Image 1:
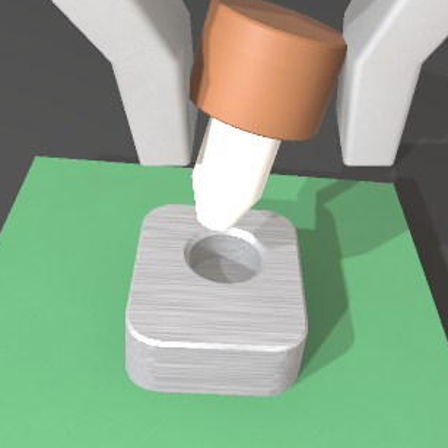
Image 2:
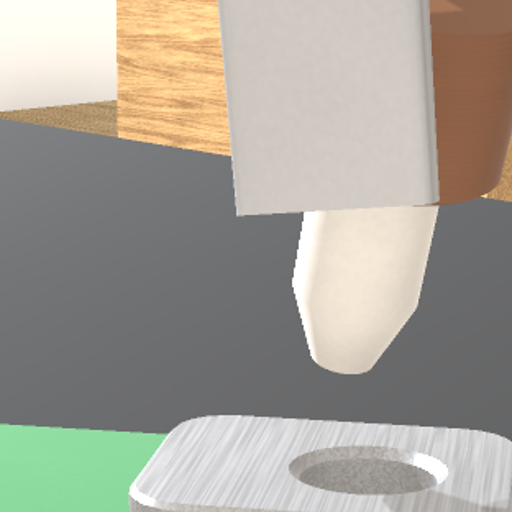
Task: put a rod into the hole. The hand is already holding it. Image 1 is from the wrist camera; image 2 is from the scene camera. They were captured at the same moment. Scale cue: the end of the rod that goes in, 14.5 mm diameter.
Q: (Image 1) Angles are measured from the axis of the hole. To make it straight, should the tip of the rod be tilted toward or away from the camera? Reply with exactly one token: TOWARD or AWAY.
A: AWAY
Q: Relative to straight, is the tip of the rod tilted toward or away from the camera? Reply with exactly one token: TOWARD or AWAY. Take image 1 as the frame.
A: TOWARD
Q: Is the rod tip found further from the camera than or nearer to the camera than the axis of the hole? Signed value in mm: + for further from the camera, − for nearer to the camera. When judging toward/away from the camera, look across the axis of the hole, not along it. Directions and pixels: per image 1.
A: -4.0
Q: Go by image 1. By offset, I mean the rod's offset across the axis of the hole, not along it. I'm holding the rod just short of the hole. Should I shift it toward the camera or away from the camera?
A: I should shift it away from the camera.
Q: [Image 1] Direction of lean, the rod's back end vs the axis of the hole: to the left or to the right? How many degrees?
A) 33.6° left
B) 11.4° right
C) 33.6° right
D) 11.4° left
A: B
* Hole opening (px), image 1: (225, 253)
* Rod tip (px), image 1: (214, 221)
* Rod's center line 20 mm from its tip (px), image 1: (243, 135)
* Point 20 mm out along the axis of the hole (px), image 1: (234, 181)
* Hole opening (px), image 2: (368, 469)
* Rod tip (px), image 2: (342, 358)
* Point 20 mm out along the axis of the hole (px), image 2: (373, 301)
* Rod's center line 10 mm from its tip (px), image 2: (357, 281)
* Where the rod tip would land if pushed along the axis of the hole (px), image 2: (339, 458)
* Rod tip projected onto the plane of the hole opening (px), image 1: (210, 264)
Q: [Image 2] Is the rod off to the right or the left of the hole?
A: It's off to the left.
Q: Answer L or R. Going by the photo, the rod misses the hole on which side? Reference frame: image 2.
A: L
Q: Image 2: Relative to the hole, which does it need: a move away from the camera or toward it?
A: toward
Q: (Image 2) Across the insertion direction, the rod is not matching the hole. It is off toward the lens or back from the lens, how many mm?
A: Back from the lens, 3.7 mm.
